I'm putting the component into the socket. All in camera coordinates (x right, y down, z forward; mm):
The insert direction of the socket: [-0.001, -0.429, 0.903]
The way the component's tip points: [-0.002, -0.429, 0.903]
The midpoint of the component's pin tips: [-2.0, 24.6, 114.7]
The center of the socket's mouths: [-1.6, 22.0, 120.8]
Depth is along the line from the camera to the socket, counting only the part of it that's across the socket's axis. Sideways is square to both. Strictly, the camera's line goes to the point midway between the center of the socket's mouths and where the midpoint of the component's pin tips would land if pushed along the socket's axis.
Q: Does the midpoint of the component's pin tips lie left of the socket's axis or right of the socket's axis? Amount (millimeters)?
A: 0 mm
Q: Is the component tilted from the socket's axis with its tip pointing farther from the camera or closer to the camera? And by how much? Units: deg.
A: 0 deg
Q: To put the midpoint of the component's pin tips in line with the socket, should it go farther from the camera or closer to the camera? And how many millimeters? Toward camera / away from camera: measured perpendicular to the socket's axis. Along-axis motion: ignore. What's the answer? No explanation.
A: 0 mm
